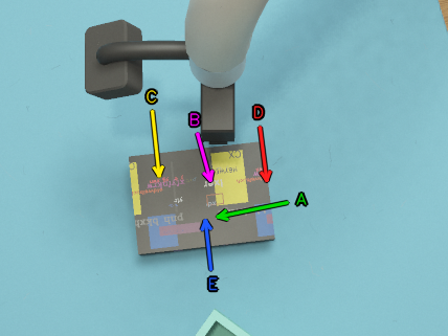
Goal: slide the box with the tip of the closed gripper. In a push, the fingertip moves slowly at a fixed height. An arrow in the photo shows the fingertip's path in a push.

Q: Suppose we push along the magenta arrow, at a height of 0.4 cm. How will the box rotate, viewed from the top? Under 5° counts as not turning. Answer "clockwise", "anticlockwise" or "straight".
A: clockwise
